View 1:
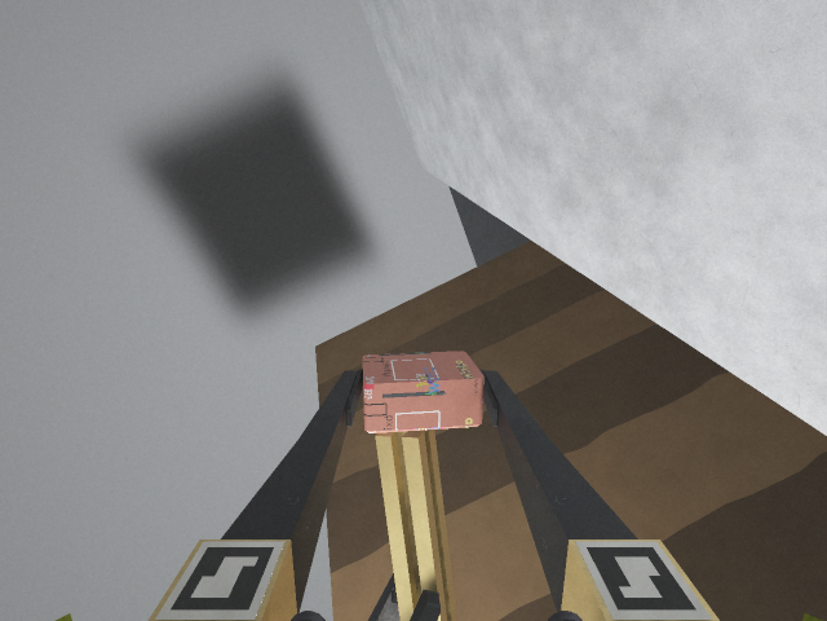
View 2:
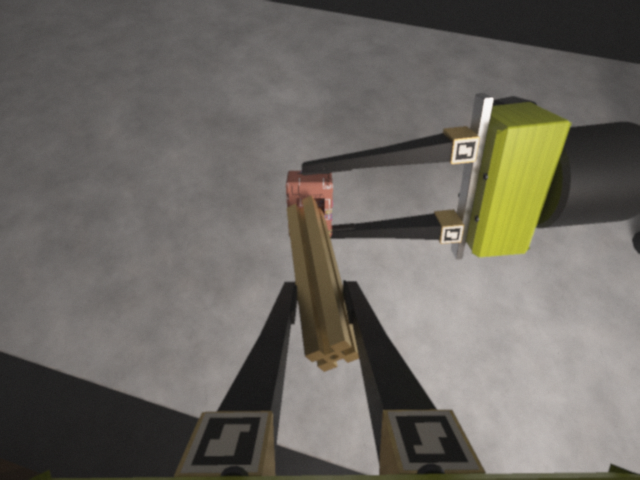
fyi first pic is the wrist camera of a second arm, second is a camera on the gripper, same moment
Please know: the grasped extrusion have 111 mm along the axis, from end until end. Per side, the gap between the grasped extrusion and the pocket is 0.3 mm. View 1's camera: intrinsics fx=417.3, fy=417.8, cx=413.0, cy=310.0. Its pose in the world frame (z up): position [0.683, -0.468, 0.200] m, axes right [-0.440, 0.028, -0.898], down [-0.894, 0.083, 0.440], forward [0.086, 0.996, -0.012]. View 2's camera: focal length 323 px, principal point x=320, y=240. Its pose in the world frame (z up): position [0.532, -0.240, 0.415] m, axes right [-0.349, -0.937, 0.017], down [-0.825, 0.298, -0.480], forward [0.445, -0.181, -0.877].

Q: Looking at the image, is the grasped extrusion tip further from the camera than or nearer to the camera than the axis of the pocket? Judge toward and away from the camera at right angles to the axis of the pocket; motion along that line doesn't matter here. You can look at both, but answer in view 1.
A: further
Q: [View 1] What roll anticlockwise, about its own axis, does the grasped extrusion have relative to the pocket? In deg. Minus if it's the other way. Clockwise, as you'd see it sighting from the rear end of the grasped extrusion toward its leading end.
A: 28
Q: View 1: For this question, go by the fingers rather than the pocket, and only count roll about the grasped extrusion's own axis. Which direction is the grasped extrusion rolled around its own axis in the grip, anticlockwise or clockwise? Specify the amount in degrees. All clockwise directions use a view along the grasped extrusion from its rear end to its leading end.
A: anticlockwise, 27°
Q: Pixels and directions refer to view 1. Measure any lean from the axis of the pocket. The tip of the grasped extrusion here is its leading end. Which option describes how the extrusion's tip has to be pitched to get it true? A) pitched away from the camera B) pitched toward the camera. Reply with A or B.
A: B
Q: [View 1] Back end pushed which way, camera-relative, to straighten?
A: Away from the camera.
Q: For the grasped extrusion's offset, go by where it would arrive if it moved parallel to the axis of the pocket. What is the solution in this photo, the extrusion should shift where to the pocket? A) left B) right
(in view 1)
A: B
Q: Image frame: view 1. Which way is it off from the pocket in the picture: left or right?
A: Left
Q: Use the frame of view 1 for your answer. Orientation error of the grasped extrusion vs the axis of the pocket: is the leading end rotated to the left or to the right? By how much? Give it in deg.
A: left, 7°
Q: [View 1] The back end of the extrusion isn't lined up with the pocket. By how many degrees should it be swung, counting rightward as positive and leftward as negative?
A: -7°
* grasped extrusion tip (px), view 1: x=405, y=427
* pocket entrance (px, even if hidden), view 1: x=414, y=414
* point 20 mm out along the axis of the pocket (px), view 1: x=414, y=455
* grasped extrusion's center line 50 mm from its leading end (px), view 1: x=418, y=531
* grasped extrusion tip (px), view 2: x=305, y=211
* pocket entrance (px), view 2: x=310, y=210
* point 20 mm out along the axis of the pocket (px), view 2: x=310, y=225
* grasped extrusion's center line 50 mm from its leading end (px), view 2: x=315, y=261
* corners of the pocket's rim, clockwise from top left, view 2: x=296, y=197, x=325, y=197, x=324, y=221, x=297, y=221
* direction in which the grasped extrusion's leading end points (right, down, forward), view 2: [-0.15, -0.66, 0.73]
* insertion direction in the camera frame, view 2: [-0.01, -0.59, 0.81]
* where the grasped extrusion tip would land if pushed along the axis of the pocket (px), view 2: x=305, y=205
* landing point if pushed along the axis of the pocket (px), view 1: x=404, y=410
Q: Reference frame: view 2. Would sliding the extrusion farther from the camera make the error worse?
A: No
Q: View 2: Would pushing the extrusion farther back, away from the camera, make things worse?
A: No
